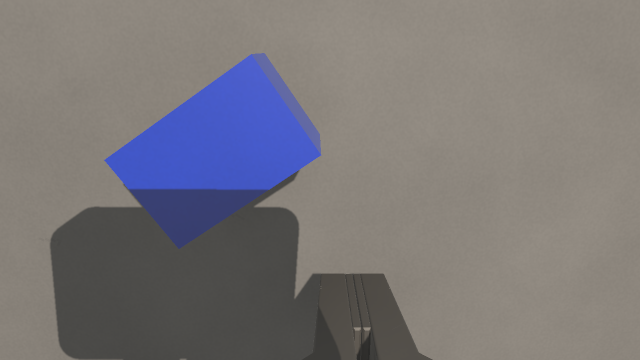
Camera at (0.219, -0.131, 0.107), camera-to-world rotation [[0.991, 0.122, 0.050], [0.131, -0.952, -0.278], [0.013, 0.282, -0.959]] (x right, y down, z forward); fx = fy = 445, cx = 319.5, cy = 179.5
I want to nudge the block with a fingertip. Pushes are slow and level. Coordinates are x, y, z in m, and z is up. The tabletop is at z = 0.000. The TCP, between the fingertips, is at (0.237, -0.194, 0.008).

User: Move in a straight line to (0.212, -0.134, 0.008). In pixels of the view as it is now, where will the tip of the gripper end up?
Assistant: (281, 59)

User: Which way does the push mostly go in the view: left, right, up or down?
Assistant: up

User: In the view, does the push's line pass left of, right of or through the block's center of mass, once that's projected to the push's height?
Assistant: Right of it

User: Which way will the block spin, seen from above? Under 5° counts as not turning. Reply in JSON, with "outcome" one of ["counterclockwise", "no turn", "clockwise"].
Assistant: {"outcome": "counterclockwise"}
